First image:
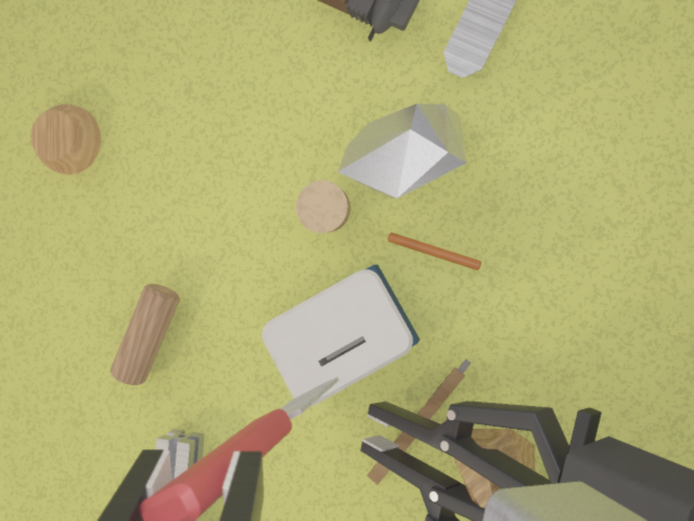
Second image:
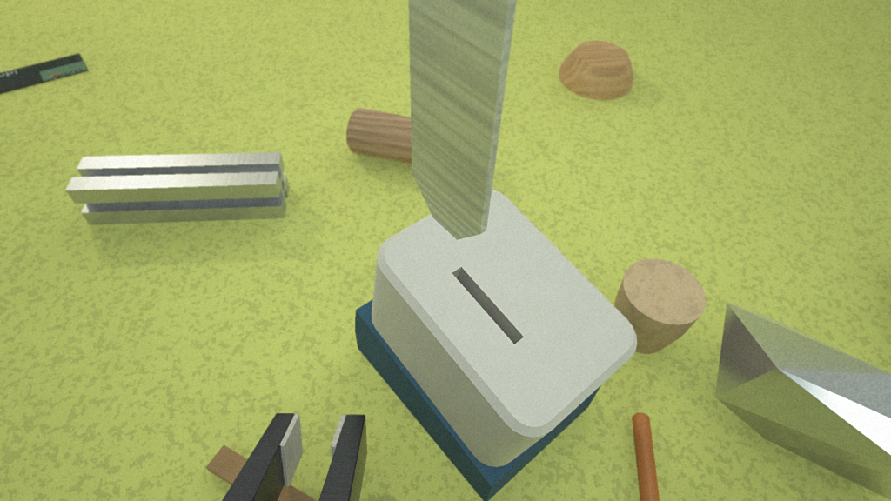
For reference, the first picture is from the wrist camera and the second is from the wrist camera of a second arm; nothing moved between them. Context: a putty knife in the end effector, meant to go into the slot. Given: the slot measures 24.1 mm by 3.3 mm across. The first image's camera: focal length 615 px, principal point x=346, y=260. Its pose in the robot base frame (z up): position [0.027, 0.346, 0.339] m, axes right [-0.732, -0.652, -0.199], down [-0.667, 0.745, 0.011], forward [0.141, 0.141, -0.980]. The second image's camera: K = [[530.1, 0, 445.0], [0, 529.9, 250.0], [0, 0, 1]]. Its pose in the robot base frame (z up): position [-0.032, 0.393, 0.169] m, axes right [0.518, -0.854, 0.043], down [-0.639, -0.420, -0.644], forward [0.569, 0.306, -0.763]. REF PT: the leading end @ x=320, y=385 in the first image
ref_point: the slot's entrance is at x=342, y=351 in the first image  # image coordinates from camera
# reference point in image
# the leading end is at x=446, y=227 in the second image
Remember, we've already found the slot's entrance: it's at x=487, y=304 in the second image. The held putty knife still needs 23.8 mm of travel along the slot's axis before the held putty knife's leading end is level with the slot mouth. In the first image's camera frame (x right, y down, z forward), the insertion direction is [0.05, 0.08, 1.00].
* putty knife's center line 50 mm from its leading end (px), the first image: x=282, y=417
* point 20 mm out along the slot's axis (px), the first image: x=339, y=354
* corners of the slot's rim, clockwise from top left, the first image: x=317, y=360, x=362, y=335, x=366, y=341, x=321, y=367
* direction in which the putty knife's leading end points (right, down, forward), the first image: [0.22, -0.02, 0.98]
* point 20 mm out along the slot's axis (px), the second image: x=507, y=263
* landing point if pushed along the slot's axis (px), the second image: x=431, y=280
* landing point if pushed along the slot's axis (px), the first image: x=324, y=379

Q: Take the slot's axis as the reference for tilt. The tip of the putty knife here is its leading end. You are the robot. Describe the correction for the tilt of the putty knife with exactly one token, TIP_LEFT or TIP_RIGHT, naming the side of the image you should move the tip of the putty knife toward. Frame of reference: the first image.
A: TIP_LEFT

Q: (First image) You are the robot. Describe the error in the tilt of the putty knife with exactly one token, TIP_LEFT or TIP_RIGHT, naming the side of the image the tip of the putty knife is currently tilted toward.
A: TIP_RIGHT

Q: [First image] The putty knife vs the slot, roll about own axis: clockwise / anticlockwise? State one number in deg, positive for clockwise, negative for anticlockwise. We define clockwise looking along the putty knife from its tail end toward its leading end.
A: 2

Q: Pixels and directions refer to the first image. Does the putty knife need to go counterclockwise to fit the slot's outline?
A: Yes

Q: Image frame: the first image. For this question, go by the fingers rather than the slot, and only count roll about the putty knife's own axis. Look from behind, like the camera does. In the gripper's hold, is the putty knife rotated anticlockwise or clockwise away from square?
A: It's rotated anticlockwise by 29 degrees.

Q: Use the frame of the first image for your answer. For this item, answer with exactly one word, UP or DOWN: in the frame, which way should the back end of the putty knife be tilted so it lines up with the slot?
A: UP

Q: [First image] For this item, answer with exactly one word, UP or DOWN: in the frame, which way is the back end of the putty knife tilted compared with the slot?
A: DOWN

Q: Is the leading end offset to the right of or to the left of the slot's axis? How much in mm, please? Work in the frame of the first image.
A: left, 8.0 mm

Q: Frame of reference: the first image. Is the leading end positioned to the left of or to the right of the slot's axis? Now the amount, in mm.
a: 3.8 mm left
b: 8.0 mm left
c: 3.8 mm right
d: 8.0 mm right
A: b

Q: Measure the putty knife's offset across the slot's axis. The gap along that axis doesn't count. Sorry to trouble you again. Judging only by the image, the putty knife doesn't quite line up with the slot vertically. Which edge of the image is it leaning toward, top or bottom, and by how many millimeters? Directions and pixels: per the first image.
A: Bottom, 13.0 mm

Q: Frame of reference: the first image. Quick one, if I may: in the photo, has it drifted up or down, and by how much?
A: Down, 13.0 mm
